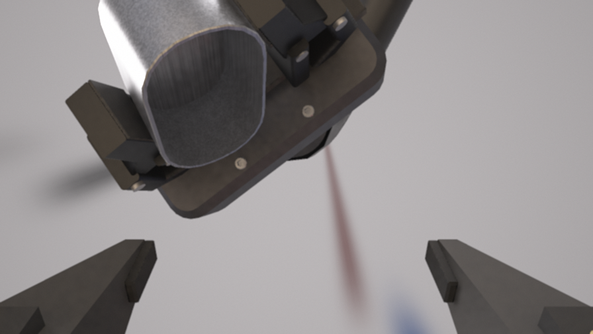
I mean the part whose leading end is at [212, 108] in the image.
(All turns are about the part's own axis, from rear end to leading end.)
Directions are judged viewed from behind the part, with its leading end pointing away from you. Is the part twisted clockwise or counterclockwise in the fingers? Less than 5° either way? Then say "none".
counterclockwise

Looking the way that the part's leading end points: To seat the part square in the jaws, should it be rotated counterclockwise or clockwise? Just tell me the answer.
clockwise

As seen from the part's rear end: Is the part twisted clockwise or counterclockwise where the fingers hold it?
counterclockwise
